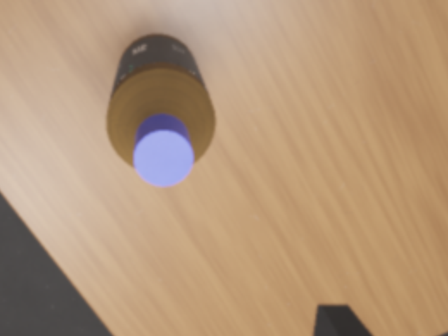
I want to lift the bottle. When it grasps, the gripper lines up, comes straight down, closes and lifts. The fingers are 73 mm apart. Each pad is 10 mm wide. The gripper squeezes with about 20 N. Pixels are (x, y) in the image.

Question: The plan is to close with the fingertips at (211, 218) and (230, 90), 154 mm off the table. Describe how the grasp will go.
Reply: The fingers miss it, and close on air.
